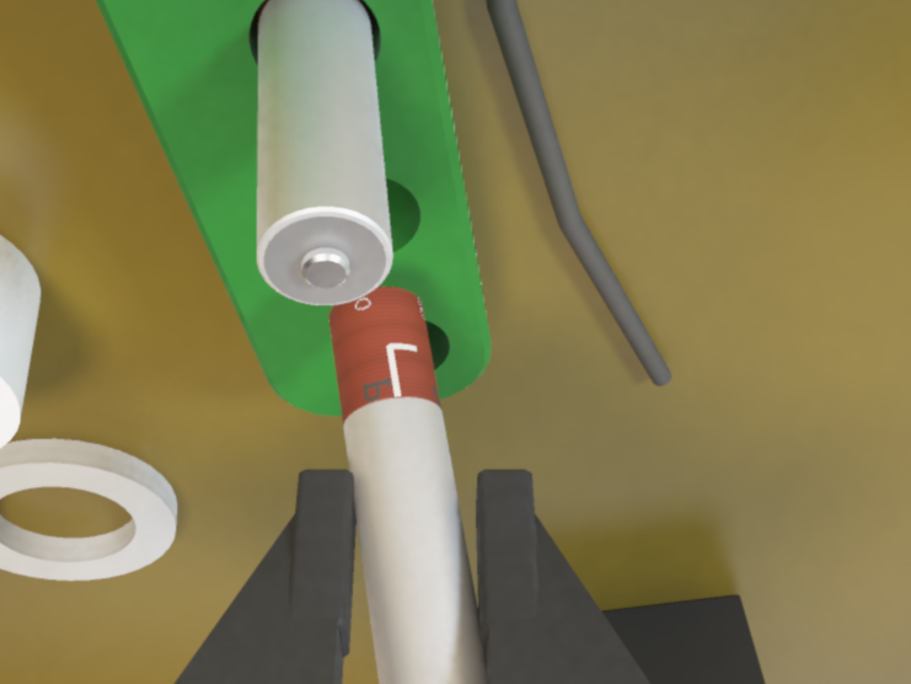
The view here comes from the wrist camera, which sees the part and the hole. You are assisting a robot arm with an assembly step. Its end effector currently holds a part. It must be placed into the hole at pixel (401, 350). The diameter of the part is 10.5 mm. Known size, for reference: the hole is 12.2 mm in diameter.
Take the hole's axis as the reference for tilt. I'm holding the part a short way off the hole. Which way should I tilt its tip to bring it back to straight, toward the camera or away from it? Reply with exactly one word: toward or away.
away
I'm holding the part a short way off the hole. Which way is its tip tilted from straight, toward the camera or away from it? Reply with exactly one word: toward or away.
toward
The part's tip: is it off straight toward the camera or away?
Toward, by 11°.
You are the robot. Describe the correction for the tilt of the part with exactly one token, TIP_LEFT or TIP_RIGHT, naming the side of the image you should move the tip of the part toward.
TIP_RIGHT
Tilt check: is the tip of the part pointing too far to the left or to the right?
left
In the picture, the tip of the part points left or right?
left
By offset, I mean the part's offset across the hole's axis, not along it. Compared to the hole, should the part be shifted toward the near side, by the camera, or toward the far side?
Toward the far side, 16 mm.
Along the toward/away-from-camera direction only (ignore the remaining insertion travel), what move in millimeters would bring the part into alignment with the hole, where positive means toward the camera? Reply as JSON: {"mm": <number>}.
{"mm": -16}
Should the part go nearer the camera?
No
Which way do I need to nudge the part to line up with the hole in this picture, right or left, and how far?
Right, 3 mm
